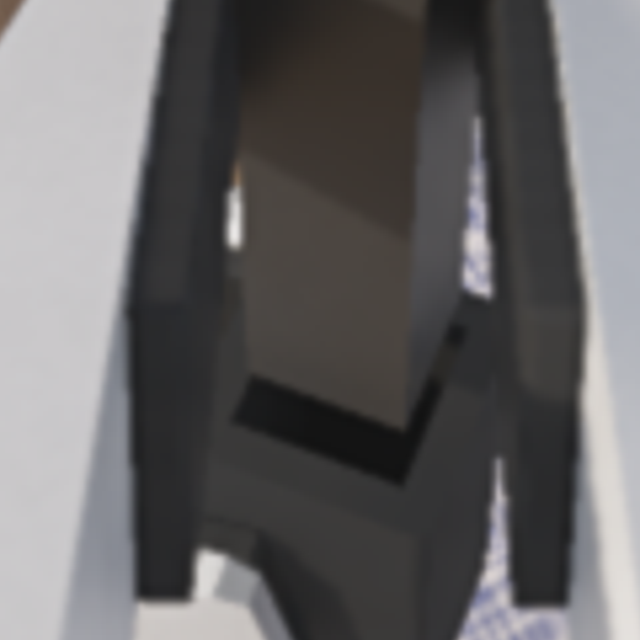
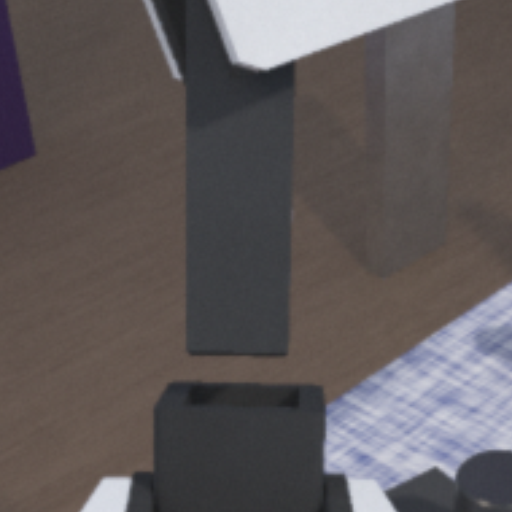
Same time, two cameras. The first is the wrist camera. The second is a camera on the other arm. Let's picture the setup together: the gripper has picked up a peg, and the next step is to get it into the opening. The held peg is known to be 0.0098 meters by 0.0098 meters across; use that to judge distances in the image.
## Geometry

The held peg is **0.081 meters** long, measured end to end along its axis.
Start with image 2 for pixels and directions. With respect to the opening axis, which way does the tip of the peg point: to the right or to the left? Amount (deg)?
0°
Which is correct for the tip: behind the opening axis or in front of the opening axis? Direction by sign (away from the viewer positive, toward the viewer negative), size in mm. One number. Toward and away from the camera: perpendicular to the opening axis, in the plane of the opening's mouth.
0.2
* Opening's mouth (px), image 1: (350, 374)
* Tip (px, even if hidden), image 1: (356, 332)
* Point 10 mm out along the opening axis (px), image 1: (351, 293)
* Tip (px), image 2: (239, 349)
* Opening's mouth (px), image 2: (243, 396)
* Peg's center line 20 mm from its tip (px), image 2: (241, 140)
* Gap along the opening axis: 4.6 mm
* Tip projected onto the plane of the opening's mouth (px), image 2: (238, 395)
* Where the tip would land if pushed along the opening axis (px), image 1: (356, 369)
